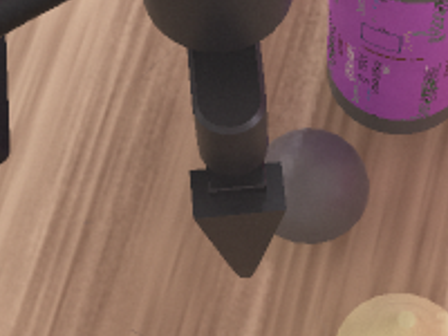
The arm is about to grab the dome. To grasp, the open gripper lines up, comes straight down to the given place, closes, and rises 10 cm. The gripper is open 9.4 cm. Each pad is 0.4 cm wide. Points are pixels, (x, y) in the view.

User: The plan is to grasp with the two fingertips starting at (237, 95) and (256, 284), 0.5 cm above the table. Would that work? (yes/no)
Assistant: no
